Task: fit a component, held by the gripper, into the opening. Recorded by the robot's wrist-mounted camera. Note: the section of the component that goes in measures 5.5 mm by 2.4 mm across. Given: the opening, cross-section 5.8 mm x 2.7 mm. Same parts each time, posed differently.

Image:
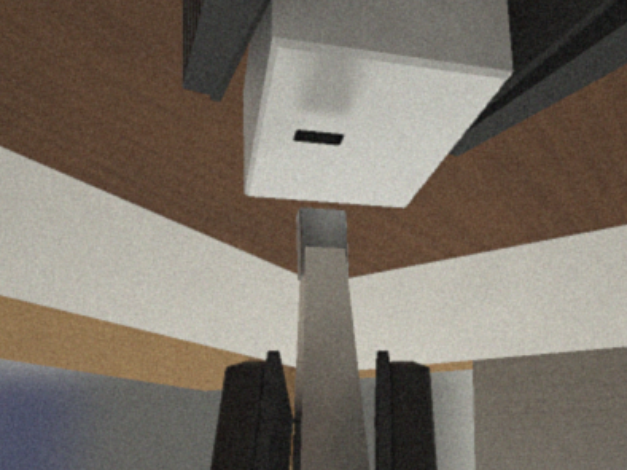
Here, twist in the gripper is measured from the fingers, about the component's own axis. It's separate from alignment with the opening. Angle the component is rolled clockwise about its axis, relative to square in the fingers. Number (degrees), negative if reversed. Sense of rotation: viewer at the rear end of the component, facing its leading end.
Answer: 15
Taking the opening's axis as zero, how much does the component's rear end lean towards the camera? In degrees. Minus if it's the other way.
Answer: 0
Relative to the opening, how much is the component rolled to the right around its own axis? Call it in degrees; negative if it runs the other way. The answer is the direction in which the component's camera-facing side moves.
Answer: 0
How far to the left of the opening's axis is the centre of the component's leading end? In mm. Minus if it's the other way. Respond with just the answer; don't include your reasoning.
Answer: 0
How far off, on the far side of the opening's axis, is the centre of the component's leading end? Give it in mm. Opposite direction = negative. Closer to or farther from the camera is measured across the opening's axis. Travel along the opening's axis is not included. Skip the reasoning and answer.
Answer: 0
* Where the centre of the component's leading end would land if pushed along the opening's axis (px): [318, 137]

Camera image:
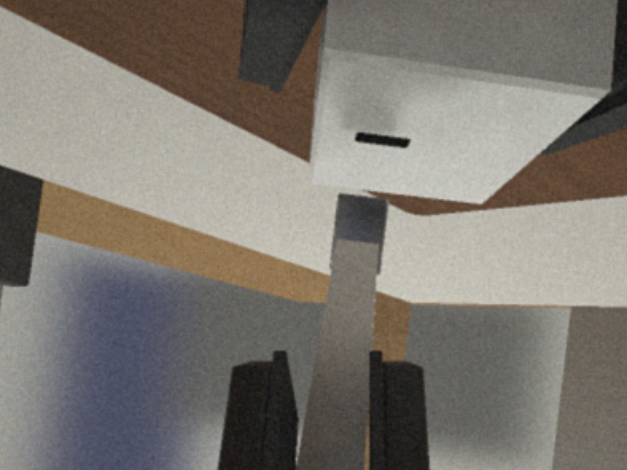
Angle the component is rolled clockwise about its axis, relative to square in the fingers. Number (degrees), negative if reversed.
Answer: -1
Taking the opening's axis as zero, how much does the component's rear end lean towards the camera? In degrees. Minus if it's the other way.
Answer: -7
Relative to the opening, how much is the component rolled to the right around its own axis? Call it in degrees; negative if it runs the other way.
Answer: -8
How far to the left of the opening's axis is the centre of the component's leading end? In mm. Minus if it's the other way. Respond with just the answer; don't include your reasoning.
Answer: 1
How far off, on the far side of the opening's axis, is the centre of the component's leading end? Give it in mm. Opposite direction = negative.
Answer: 1
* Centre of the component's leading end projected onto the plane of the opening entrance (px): [368, 142]

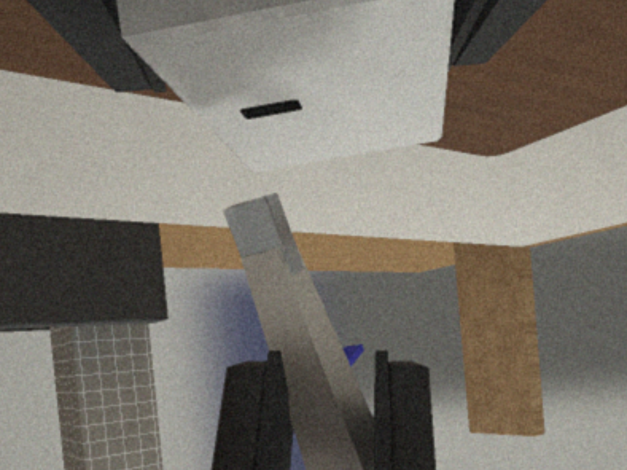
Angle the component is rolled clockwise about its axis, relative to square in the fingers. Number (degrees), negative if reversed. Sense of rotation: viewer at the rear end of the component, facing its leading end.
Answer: -22
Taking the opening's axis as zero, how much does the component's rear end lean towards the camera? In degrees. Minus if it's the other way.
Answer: -20
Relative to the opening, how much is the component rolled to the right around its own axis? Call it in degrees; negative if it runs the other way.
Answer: -22
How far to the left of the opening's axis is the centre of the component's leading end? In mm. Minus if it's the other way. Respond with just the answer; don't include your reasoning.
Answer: 3
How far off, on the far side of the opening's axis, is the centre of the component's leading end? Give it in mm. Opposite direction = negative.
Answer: 1
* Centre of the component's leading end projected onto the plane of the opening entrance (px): [237, 116]

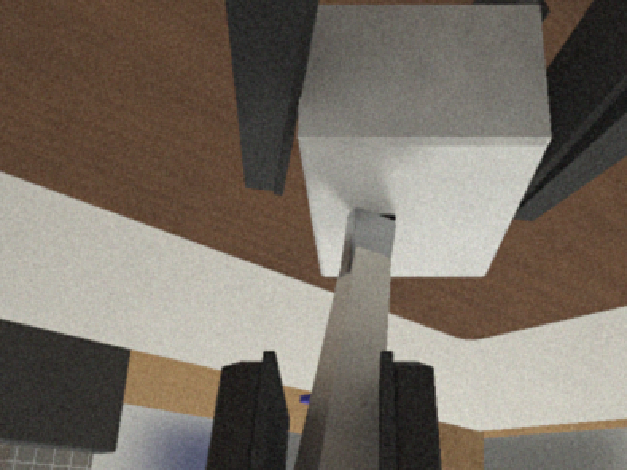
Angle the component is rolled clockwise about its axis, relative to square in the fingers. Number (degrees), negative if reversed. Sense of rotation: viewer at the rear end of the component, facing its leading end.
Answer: 30
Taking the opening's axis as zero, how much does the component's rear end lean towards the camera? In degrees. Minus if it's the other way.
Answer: -3
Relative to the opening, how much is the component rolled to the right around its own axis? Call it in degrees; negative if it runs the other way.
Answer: 31
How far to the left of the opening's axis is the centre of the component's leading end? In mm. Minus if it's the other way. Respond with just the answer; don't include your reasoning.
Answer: 0
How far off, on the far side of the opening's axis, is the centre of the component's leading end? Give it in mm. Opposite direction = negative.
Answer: -2
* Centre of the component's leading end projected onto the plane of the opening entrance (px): [372, 212]

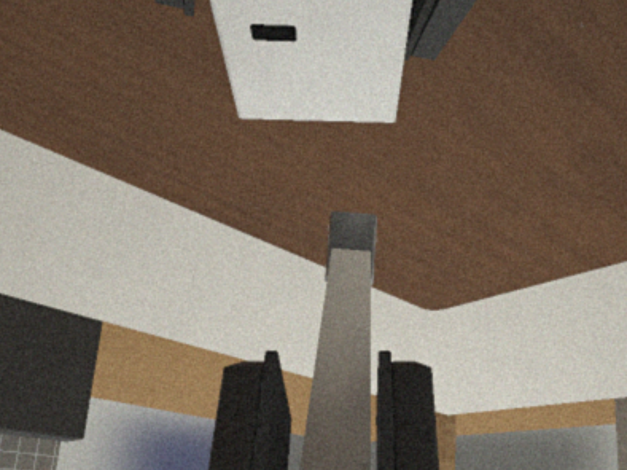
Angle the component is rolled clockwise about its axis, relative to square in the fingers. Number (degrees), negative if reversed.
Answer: 4
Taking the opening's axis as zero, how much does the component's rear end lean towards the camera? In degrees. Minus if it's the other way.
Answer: -3
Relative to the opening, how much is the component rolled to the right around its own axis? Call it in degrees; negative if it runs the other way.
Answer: 1
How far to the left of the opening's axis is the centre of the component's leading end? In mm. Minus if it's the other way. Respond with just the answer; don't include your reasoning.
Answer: -10
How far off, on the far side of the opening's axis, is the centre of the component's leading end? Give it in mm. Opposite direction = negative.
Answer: -1
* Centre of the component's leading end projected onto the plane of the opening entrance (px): [354, 32]

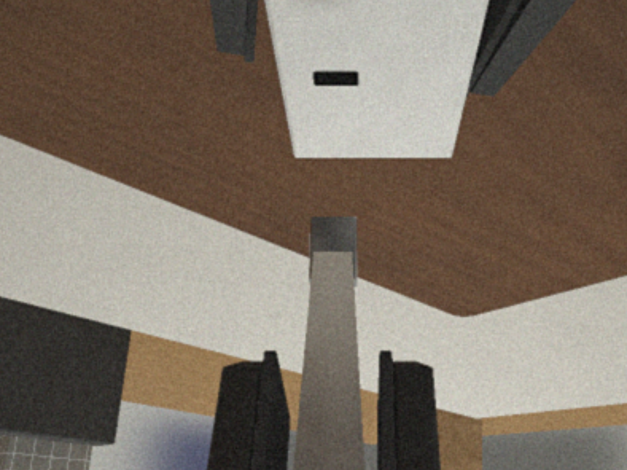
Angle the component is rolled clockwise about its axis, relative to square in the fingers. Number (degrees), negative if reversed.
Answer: 0
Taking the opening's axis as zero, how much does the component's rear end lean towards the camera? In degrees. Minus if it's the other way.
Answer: 0
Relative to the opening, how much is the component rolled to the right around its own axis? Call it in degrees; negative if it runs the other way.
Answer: 0
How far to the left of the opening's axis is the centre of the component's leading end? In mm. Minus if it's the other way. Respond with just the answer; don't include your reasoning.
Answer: 0
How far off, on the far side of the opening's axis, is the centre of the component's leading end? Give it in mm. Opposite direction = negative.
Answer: 0
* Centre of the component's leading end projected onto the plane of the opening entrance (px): [336, 78]

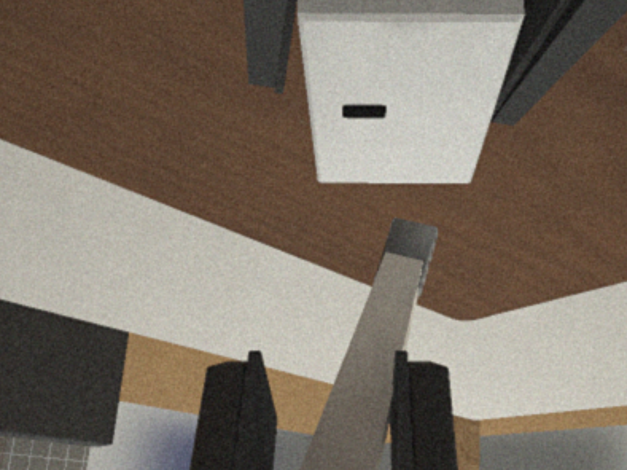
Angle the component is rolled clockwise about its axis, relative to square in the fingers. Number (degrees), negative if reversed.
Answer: -5
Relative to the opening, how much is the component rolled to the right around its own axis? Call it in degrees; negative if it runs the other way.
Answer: -5
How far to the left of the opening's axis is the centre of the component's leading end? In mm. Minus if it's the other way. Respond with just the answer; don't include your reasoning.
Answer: -6
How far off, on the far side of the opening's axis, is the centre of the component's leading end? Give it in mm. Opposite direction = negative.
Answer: -3
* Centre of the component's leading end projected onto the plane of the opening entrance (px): [412, 92]

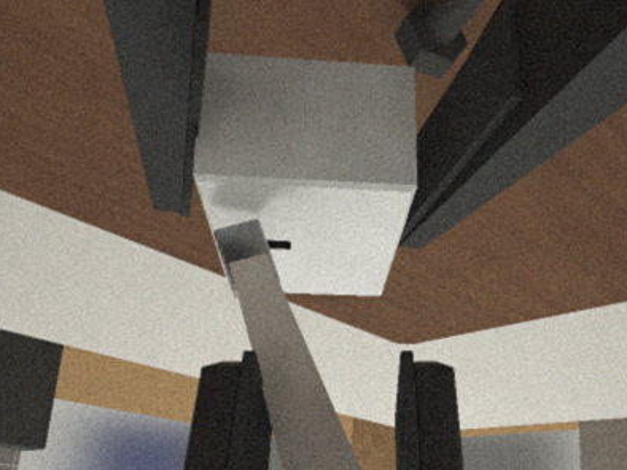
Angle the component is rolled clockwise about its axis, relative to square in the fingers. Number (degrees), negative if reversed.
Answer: 7
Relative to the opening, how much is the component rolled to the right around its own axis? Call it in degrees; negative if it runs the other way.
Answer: 1
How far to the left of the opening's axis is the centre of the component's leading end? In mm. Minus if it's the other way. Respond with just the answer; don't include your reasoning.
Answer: 4
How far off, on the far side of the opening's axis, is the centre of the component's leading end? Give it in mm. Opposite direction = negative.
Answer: -8
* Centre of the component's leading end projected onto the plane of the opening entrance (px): [237, 211]
